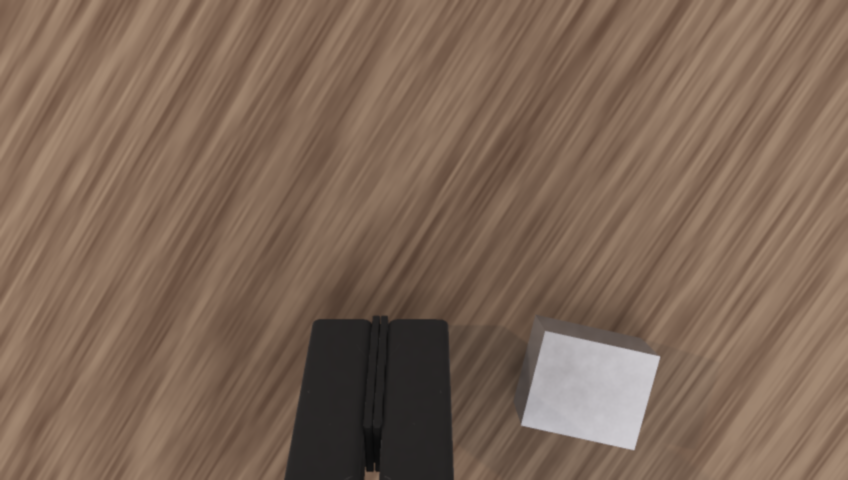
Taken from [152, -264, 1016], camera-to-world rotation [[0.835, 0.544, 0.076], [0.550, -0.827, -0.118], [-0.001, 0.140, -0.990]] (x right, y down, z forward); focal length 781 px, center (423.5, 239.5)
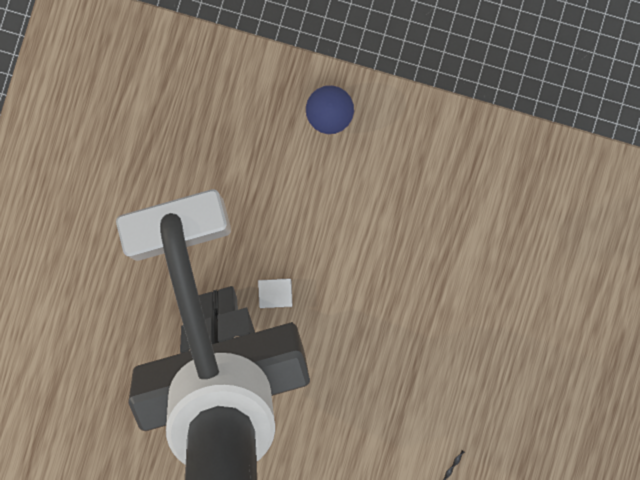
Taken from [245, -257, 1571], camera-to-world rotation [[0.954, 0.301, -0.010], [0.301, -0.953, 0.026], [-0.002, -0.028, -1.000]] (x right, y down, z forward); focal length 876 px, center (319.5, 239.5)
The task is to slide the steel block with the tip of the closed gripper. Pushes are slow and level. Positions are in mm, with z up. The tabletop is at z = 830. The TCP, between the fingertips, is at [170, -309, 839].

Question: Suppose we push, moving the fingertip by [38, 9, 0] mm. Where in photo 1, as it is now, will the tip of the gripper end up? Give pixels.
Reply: [536, 393]

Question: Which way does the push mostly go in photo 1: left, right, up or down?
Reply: right

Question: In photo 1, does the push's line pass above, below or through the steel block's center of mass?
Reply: Below it

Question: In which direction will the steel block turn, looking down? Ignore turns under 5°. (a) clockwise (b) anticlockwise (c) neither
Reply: b
